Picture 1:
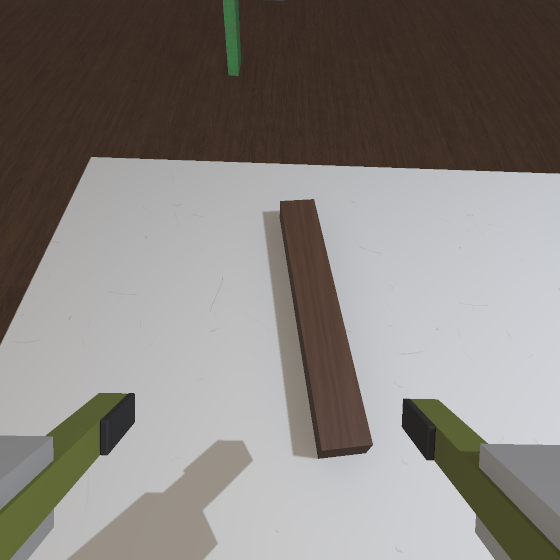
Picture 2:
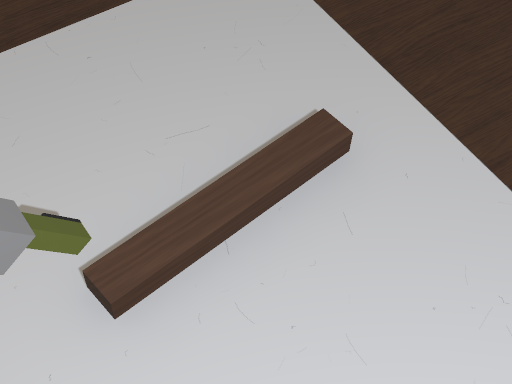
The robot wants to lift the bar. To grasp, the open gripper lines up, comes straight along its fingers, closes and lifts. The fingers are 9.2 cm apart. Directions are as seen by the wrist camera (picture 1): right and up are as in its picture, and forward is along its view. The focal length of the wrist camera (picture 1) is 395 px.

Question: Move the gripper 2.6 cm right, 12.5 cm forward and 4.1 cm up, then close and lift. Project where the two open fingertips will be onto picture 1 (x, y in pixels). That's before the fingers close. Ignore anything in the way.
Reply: [243, 284] and [382, 288]

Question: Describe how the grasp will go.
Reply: It's held firmly, and lifts cleanly.
